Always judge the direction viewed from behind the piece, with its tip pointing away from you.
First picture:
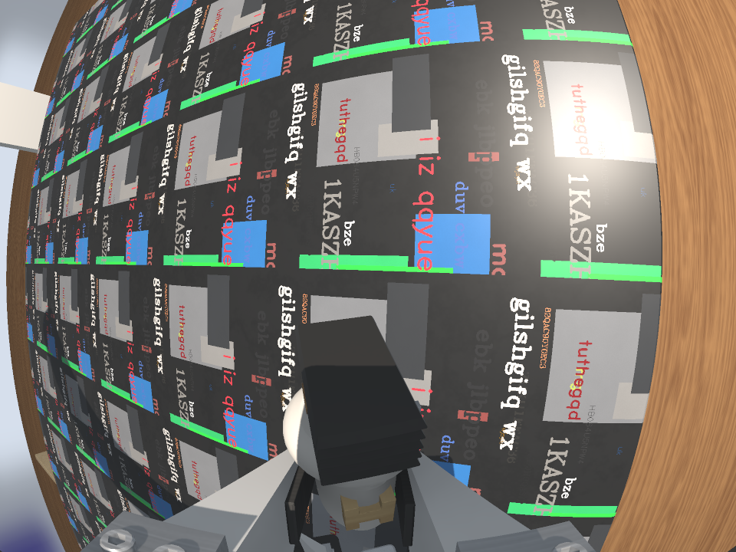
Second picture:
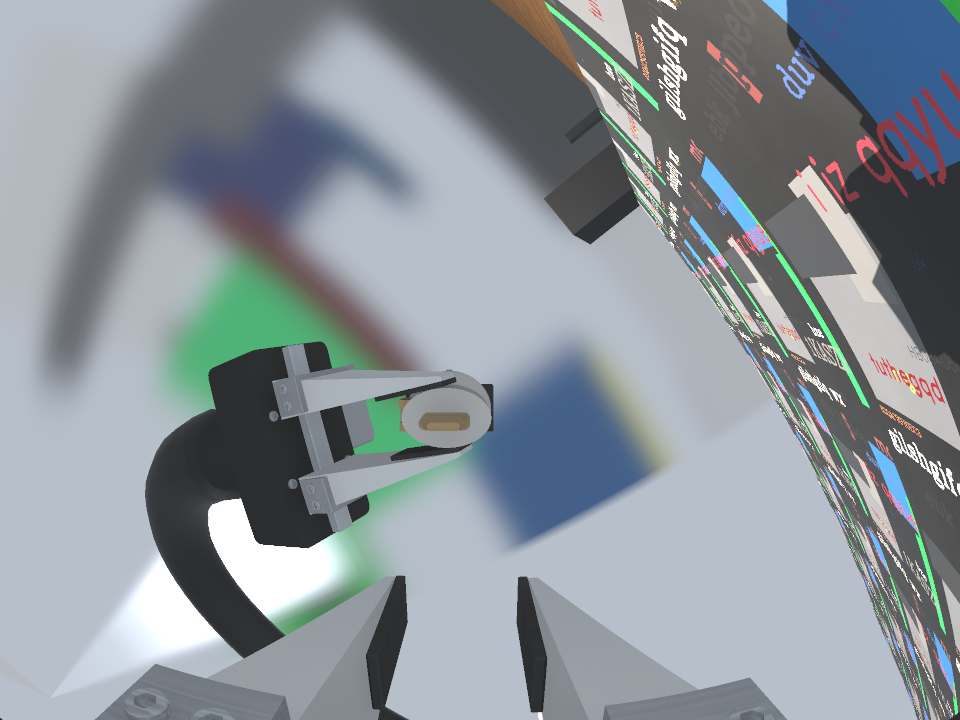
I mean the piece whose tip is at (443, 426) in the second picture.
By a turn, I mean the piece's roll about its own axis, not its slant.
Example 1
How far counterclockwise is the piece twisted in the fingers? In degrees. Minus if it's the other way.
14
